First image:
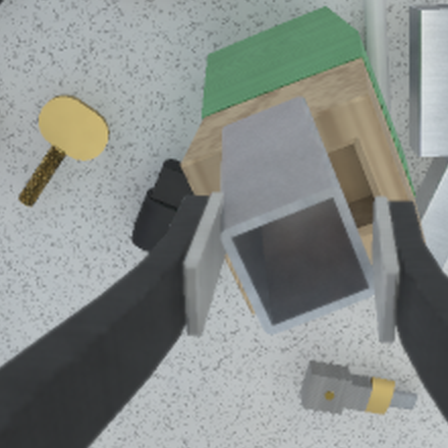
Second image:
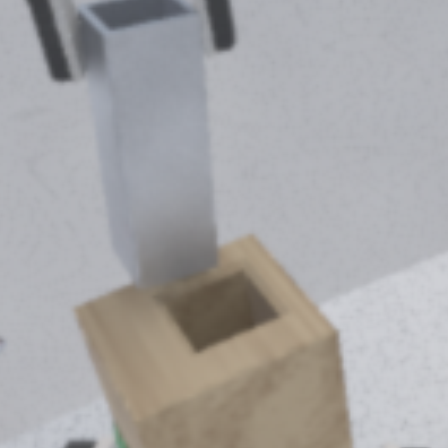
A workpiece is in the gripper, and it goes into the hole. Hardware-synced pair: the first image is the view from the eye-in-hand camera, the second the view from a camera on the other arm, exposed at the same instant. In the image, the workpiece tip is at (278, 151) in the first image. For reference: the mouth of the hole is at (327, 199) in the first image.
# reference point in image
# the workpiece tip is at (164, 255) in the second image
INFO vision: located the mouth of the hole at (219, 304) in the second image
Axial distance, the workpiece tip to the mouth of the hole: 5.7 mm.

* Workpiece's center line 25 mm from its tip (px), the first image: (285, 187)
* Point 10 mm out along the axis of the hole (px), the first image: (327, 216)
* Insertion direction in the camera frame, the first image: [0.01, -0.39, 0.92]
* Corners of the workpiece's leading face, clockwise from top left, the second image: (110, 246), (189, 223), (221, 265), (138, 291)
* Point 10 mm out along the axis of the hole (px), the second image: (211, 269)
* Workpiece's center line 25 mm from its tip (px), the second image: (154, 162)
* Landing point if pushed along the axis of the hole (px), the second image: (170, 274)
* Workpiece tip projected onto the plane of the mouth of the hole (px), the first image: (279, 143)

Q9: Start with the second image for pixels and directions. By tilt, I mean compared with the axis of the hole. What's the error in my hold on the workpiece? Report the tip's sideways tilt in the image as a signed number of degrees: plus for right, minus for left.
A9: -7°

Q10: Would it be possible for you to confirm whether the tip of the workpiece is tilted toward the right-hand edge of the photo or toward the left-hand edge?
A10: It is tilted toward the left-hand edge.

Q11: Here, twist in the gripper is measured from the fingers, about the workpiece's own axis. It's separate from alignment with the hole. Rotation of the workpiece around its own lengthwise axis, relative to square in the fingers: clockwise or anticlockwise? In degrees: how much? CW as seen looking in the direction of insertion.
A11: 22 degrees anticlockwise

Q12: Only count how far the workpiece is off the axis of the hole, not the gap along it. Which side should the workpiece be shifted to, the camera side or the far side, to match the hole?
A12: The camera side, 15 mm.

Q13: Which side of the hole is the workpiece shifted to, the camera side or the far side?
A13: The far side, 15 mm.
